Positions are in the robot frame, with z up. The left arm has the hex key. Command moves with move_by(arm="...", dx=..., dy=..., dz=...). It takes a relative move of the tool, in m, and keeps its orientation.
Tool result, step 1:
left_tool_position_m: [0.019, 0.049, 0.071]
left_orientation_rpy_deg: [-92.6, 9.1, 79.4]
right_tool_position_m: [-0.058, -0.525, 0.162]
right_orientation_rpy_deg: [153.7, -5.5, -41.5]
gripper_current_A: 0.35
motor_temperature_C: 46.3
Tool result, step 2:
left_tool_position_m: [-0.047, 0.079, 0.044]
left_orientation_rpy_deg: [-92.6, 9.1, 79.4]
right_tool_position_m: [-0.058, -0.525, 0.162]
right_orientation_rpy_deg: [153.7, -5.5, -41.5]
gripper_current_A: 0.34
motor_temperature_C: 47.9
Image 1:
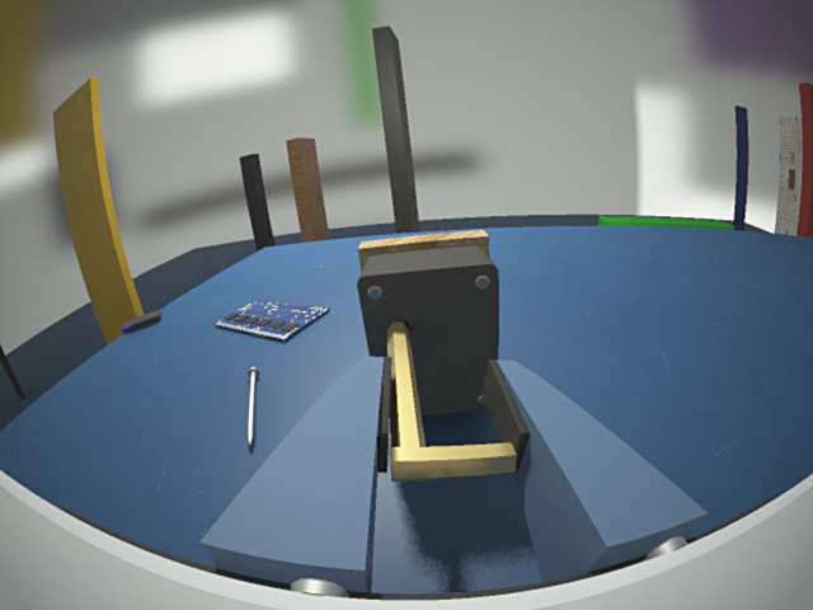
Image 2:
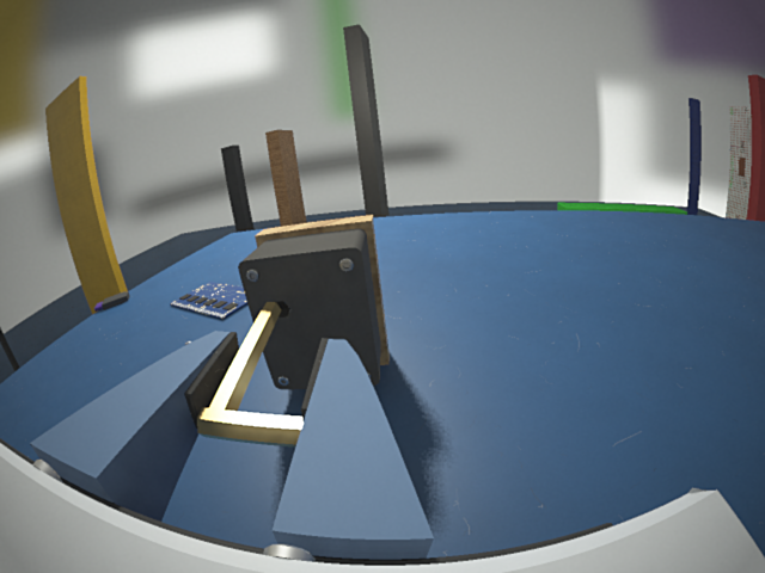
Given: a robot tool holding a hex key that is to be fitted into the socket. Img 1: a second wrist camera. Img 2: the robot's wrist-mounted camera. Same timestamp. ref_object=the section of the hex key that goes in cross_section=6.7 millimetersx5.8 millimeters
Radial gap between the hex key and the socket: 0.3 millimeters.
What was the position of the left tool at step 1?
[0.019, 0.049, 0.071]
